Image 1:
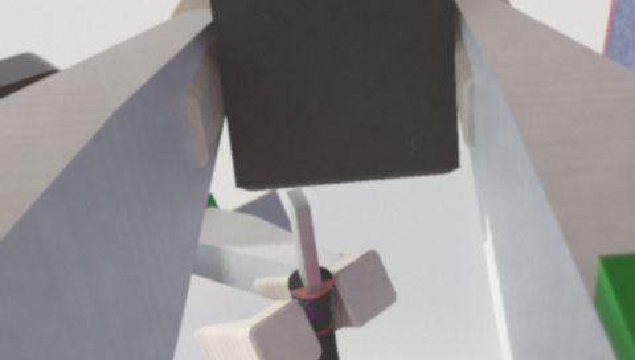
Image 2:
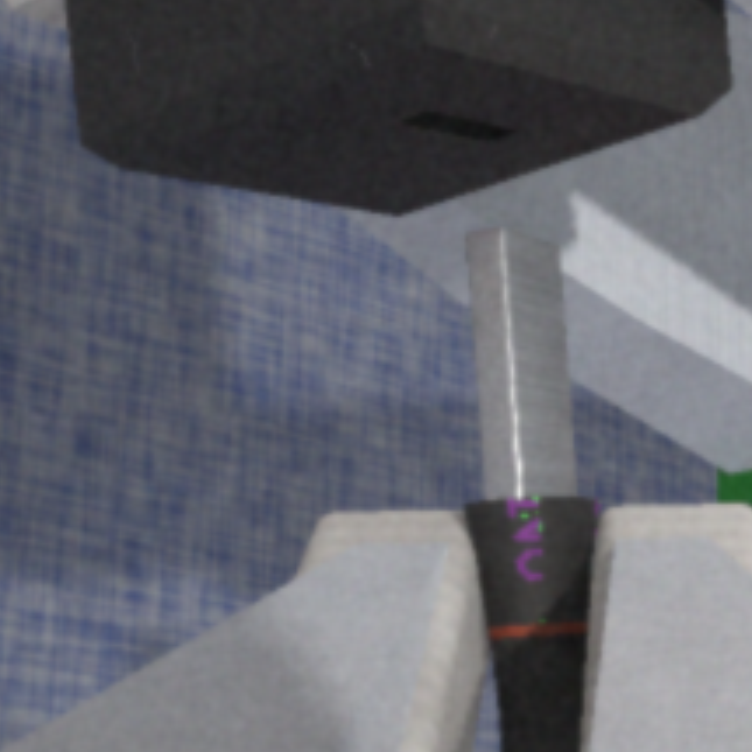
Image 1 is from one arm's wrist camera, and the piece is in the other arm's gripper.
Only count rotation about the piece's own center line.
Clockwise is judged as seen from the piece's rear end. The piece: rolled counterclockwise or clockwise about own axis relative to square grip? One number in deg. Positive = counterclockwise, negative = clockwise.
24.5
